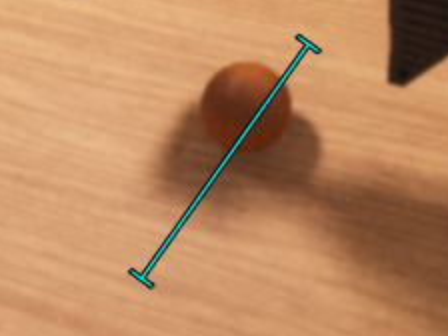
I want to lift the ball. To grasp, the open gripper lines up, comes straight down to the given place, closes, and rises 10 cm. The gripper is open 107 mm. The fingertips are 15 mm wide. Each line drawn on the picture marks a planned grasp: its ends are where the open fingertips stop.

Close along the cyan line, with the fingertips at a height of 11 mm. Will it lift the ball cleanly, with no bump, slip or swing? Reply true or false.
true
